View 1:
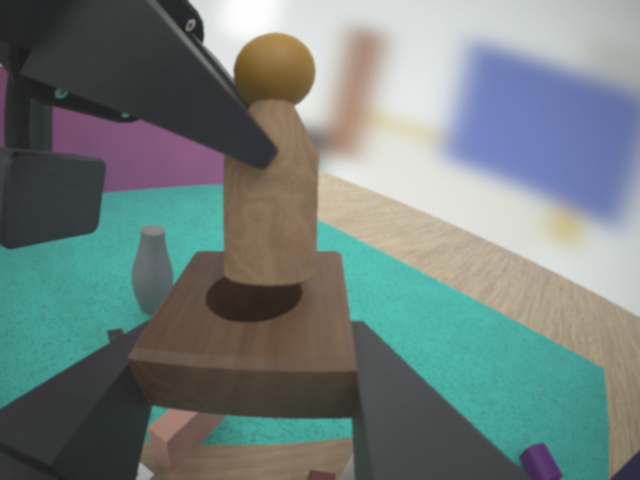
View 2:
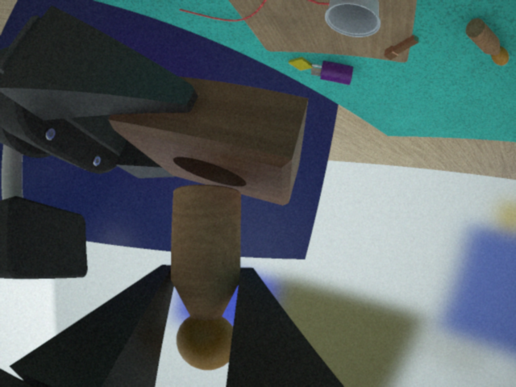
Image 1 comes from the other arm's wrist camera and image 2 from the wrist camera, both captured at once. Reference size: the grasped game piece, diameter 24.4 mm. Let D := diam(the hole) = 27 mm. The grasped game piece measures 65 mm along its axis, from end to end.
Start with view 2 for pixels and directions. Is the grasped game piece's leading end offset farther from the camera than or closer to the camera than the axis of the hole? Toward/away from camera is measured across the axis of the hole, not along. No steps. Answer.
Farther
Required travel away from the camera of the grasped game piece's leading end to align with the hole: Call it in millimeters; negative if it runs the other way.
-4.9
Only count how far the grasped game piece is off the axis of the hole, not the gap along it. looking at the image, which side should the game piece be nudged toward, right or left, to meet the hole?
left
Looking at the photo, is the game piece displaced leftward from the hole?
No
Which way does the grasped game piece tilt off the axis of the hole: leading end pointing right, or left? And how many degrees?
Left, 16°
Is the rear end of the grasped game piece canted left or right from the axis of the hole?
Right
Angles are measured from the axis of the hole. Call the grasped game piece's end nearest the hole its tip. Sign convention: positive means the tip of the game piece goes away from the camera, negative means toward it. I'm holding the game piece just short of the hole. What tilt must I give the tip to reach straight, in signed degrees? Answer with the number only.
-4
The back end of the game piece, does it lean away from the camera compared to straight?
No
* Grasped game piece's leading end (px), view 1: (270, 274)
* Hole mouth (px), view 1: (253, 292)
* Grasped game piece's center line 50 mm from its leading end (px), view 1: (273, 85)
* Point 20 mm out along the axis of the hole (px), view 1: (246, 224)
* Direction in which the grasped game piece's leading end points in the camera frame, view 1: [-0.02, 0.99, 0.14]
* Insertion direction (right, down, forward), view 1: [0.00, 0.91, 0.41]
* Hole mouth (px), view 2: (209, 172)
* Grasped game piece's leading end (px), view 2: (207, 192)
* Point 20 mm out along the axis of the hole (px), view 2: (191, 228)
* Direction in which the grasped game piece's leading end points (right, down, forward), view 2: [0.00, -0.98, 0.20]
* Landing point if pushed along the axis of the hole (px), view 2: (212, 176)
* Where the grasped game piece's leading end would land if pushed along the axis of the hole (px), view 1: (271, 293)
